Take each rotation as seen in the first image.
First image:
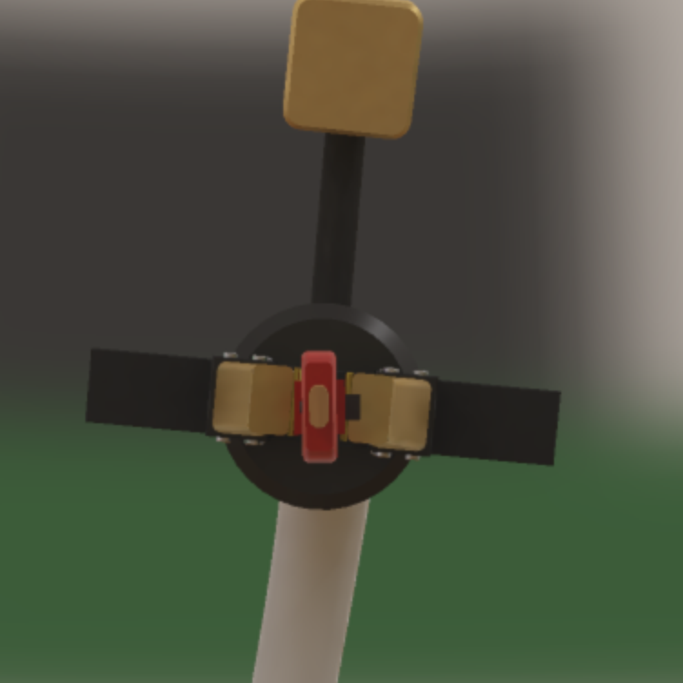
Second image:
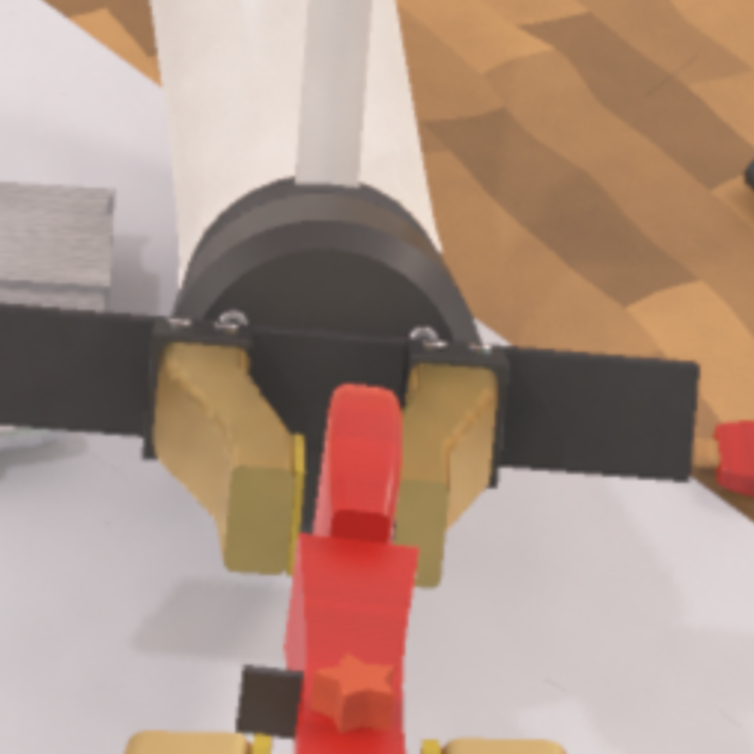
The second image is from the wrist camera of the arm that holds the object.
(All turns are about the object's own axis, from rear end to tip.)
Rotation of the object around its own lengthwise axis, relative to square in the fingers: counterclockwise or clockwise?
Counterclockwise
